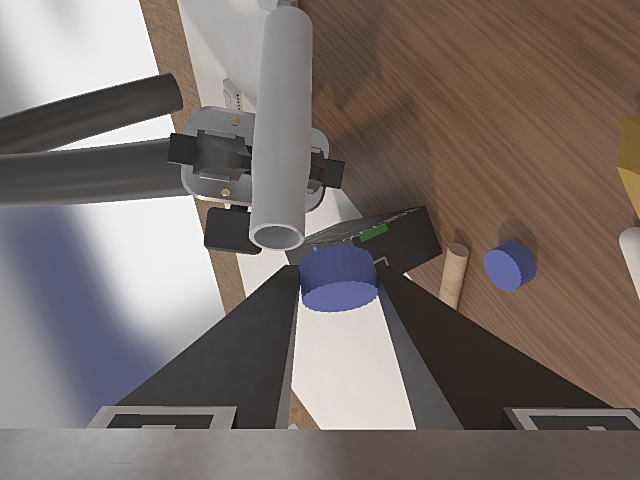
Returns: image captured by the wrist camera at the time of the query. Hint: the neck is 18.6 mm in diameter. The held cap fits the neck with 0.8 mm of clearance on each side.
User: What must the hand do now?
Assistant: Tilt the held cap's rear end 6 degrees left, pivoting on its leading end. Shift the held cap 19.4 mm left. Then slide it straight on.
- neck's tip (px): (277, 238)
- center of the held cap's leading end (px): (335, 264)
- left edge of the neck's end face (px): (248, 237)
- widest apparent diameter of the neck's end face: 56 px
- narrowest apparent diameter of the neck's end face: 28 px
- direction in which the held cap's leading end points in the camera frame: [-0.11, -0.86, 0.49]
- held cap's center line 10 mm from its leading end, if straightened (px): (336, 292)
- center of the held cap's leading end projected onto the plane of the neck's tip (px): (335, 239)
